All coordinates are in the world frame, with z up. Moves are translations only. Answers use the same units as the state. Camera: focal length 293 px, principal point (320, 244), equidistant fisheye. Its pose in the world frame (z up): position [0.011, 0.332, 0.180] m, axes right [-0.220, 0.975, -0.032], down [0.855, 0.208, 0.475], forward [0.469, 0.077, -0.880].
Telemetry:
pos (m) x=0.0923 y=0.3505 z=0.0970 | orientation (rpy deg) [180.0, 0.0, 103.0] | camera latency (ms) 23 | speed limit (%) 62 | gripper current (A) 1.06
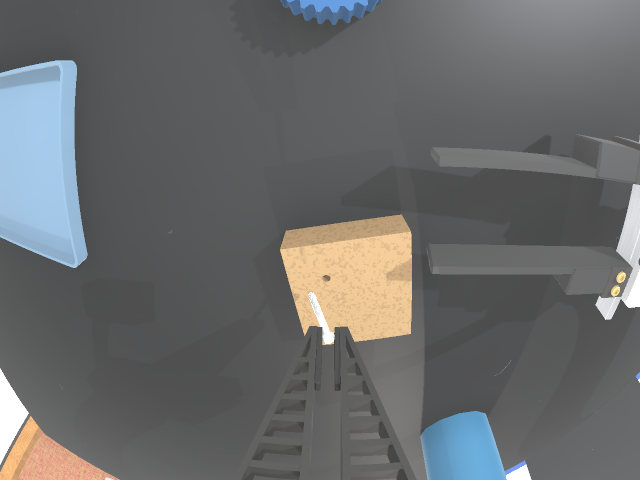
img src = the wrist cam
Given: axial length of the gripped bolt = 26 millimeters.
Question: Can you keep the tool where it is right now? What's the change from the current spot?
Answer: x=0.0000 y=0.0000 z=0.0000

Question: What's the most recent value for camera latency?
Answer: 23 ms

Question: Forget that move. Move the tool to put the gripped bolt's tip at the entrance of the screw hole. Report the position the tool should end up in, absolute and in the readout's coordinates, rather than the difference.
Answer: x=0.0877 y=0.3562 z=0.0889
